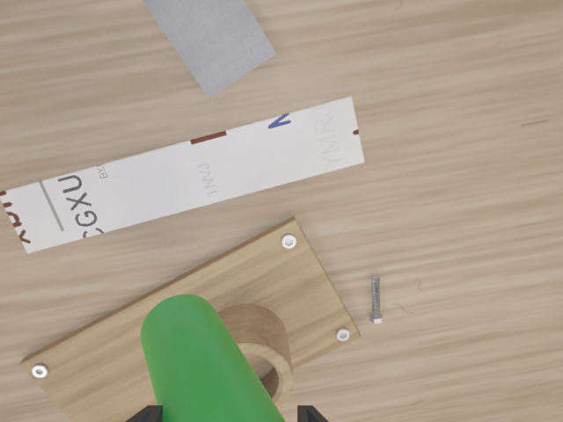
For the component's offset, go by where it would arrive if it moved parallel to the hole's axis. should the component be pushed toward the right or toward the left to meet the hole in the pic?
toward the right

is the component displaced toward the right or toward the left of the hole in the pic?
toward the left

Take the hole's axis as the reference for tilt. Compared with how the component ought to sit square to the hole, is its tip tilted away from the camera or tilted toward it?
Away from the camera

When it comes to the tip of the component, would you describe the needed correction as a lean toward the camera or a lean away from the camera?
Toward

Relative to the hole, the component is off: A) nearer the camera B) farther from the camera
A

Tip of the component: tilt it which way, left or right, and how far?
19° to the right
